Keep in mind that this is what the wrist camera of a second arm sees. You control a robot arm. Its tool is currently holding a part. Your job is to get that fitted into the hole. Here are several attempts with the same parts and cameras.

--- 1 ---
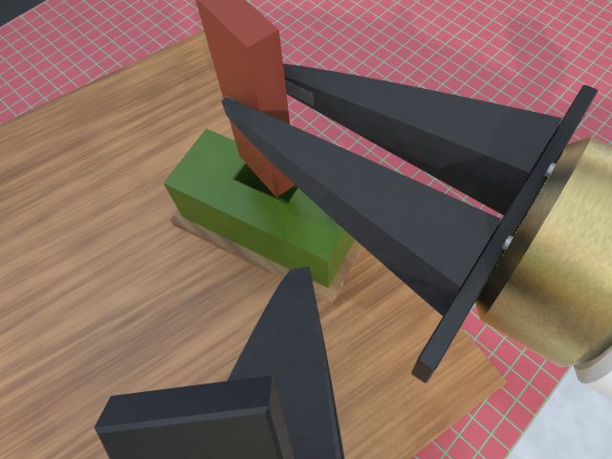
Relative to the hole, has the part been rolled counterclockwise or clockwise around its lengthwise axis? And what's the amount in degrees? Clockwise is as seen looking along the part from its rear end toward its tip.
Clockwise, 24°
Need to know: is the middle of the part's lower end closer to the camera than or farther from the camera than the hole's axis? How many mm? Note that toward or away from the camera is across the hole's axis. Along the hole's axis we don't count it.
Closer, 2 mm
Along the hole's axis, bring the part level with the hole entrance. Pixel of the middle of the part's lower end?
(270,182)
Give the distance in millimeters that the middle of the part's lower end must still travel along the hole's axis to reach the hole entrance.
13 mm

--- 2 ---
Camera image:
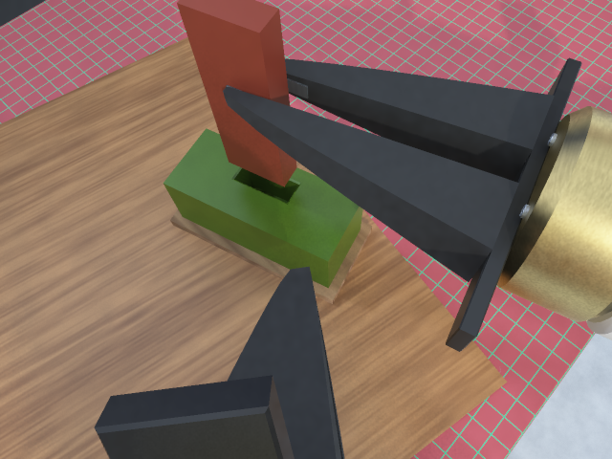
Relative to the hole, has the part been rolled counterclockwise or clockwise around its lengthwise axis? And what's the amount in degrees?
0°
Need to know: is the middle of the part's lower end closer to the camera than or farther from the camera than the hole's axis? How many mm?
0 mm
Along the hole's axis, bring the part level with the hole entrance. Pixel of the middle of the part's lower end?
(266,181)
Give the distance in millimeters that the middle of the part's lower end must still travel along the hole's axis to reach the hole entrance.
17 mm

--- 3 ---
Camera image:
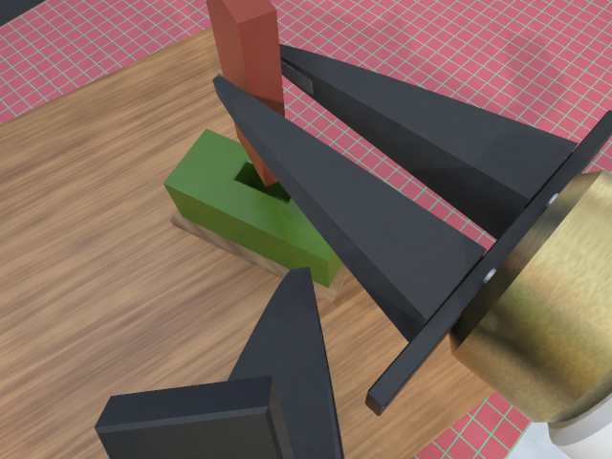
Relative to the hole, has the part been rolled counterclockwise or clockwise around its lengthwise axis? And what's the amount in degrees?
Clockwise, 34°
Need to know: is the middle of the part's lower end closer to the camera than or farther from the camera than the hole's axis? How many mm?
Closer, 3 mm
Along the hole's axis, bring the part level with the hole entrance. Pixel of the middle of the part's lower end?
(269,184)
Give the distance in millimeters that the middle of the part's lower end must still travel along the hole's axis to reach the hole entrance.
28 mm

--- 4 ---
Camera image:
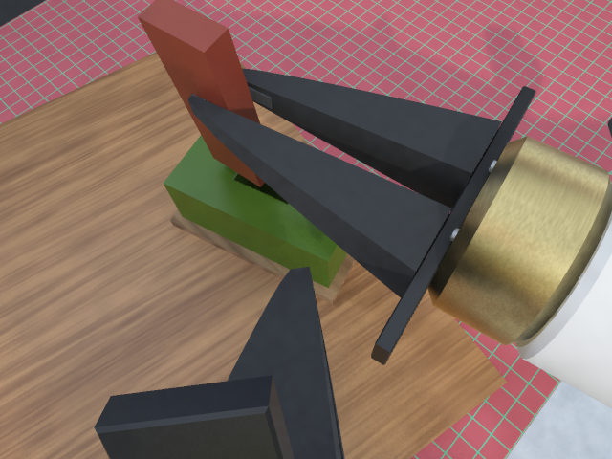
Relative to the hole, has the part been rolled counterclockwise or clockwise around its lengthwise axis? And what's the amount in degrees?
Clockwise, 9°
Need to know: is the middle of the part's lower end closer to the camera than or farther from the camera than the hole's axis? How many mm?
Farther, 9 mm
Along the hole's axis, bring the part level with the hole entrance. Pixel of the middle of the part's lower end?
(246,172)
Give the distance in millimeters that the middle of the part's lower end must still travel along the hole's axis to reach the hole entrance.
9 mm
